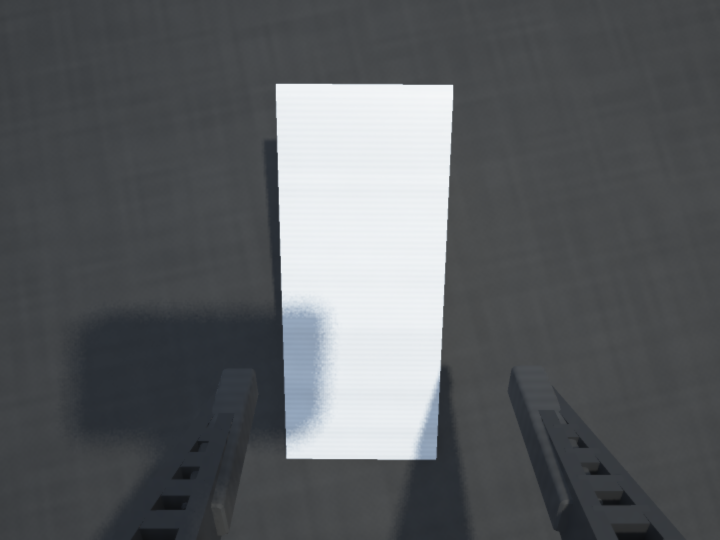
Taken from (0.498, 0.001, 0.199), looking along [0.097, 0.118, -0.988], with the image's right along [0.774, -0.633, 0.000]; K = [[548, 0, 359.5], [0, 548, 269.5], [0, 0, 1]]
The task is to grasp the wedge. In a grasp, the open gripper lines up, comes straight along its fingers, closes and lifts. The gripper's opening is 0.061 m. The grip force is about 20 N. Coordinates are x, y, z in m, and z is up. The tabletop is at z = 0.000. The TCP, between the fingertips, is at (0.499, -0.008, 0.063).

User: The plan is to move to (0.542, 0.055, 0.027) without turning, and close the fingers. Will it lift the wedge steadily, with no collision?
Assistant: Yes

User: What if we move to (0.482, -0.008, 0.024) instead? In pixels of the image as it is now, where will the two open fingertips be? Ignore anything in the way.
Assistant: (238, 410) and (434, 408)

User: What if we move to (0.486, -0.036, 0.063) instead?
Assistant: (287, 513) and (548, 510)

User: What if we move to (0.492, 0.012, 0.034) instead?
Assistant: (216, 339) and (420, 337)
